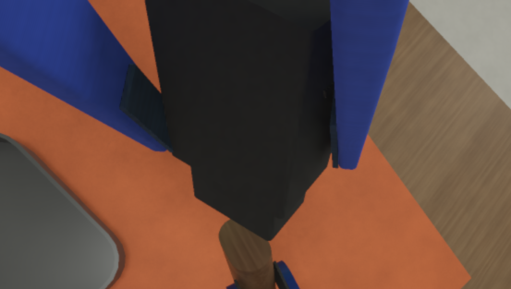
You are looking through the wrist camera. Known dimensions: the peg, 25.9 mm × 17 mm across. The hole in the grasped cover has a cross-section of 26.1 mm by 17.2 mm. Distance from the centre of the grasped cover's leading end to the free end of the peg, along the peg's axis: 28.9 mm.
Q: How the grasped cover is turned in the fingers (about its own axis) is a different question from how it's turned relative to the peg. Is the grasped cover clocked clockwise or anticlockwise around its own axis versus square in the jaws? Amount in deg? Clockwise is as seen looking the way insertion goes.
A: clockwise, 22.9 deg

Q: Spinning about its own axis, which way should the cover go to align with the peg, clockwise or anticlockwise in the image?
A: It should go clockwise.

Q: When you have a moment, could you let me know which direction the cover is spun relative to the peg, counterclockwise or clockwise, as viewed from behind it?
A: Counterclockwise

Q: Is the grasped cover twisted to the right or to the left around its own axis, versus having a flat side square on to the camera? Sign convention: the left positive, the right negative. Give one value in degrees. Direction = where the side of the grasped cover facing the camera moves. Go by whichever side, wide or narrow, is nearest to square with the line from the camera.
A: 33.7

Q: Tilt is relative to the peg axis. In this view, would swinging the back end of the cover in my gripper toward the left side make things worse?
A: No

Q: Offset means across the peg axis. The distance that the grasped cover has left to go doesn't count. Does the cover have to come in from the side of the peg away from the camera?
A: Yes

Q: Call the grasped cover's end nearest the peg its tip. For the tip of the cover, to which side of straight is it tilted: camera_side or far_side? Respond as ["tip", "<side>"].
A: ["tip", "camera_side"]

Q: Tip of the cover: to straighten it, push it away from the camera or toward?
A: Away

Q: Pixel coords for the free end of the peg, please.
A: (244, 242)

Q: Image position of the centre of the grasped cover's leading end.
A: (250, 198)

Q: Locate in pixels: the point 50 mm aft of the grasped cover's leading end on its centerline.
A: (256, 70)

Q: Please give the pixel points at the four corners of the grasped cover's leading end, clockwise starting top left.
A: (192, 196), (233, 158), (305, 200), (269, 243)

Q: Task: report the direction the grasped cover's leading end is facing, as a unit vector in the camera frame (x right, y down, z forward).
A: [-0.18, 0.57, 0.80]

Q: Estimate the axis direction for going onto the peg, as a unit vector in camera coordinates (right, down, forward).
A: [-0.05, 0.50, 0.86]

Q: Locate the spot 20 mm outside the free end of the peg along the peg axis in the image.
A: (238, 217)

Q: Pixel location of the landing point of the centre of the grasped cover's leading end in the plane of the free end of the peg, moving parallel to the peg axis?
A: (257, 237)
